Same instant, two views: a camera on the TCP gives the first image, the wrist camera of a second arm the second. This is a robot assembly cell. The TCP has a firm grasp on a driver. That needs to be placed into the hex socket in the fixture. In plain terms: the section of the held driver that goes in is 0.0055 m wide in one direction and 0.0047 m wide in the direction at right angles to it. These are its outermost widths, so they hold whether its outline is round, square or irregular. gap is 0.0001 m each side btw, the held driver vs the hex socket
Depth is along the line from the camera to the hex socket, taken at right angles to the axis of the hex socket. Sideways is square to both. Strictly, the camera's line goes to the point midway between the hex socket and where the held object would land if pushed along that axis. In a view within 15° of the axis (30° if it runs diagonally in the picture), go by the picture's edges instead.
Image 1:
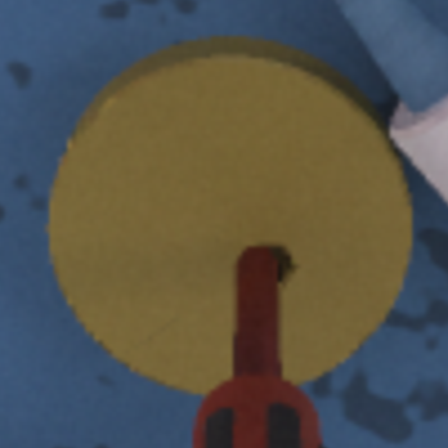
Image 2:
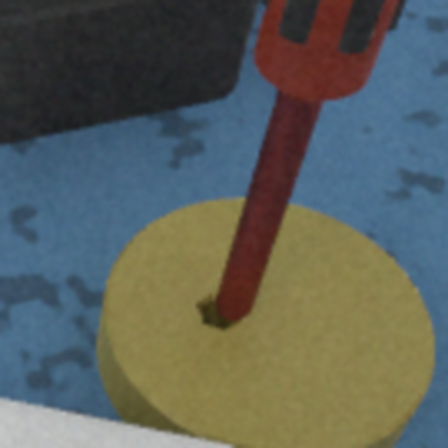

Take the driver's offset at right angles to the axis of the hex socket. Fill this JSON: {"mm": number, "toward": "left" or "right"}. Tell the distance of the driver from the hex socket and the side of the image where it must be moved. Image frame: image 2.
{"mm": 1.6, "toward": "left"}

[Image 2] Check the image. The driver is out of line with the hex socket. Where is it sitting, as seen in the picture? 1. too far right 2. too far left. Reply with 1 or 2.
1

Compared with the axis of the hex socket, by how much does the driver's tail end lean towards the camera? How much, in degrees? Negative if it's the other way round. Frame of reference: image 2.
0

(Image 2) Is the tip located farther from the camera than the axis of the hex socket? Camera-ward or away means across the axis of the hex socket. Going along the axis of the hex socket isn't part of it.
Yes

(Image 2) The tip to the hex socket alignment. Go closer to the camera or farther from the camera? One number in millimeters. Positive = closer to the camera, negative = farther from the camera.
+1.1

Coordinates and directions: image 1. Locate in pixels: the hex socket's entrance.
(271, 266)

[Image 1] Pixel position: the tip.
(257, 261)

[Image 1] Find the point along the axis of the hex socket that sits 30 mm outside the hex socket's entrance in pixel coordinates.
(273, 369)

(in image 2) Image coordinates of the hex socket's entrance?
(219, 311)

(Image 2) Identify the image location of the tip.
(232, 308)

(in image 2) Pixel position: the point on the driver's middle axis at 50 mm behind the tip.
(321, 31)

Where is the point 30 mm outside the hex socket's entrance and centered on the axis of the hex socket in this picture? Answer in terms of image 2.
(265, 164)

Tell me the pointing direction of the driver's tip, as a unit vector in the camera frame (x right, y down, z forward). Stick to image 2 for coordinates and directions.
[0.00, 0.60, 0.80]

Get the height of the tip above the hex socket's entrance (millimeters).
0.1 mm

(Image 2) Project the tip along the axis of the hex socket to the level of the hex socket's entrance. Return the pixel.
(231, 309)

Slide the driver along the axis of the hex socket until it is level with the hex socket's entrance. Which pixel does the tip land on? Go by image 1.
(257, 261)
